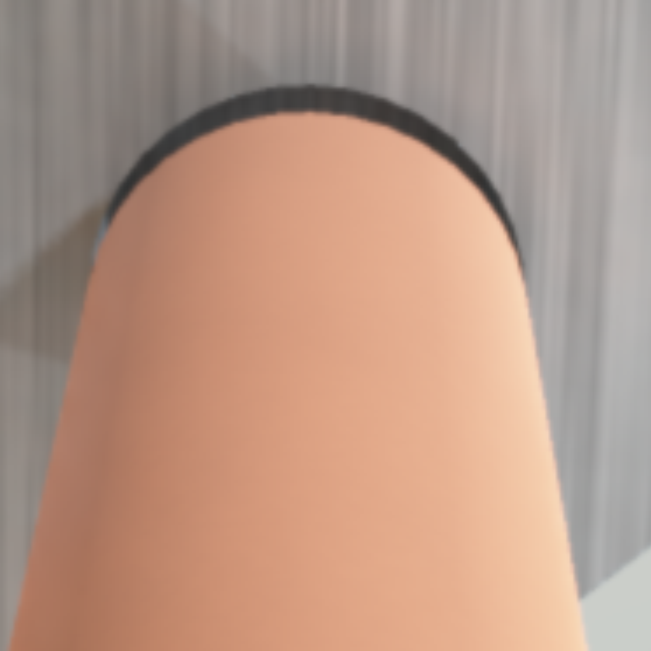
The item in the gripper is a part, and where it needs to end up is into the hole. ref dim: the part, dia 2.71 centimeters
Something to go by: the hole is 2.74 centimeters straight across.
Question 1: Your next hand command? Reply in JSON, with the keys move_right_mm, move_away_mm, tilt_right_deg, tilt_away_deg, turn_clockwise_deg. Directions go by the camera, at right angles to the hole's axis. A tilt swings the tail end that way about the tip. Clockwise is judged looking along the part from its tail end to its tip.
{"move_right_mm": 0.0, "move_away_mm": -0.1, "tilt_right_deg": 0, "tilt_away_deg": 0, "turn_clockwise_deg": 0}
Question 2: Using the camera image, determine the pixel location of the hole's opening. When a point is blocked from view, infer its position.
(306, 291)
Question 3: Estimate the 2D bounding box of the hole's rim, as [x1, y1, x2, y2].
[91, 86, 522, 490]
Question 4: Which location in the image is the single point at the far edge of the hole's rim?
(302, 491)
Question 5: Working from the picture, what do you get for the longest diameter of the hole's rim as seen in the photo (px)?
433 px
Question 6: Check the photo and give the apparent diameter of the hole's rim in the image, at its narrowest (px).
404 px
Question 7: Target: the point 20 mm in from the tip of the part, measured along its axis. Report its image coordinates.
(303, 450)
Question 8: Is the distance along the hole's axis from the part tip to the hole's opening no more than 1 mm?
No
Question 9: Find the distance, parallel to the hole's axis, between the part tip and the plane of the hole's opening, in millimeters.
2.7 mm
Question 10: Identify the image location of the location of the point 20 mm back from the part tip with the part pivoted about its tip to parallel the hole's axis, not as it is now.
(303, 451)
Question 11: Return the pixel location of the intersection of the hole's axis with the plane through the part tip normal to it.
(306, 308)
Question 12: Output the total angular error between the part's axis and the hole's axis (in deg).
0 degrees
